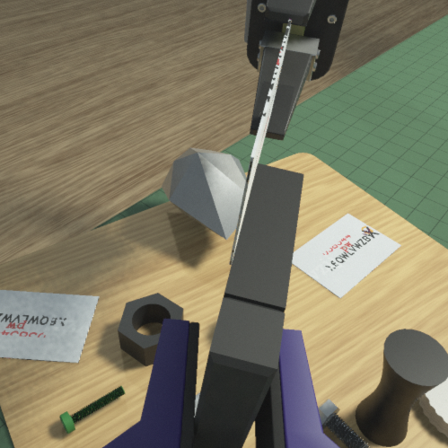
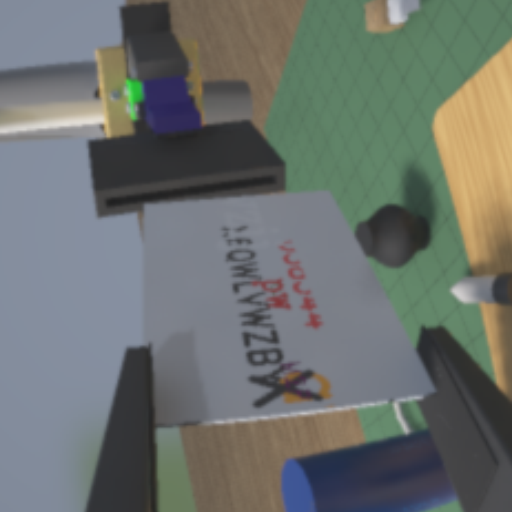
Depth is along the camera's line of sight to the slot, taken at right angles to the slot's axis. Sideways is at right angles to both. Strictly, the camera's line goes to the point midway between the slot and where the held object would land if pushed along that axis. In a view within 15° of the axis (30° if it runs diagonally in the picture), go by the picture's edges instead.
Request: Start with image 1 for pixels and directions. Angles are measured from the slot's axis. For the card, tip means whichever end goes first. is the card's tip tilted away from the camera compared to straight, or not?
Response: yes
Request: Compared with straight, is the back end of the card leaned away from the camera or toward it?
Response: Toward the camera
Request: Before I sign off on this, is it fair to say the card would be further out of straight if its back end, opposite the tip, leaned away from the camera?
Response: No
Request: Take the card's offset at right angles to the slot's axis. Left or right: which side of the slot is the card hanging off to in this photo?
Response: left
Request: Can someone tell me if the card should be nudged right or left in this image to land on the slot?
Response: It should be nudged right.
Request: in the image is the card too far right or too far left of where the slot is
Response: too far left
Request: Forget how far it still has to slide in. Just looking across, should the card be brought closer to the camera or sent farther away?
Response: closer
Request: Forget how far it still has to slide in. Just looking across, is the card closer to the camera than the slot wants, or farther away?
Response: farther away
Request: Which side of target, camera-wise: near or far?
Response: Far.
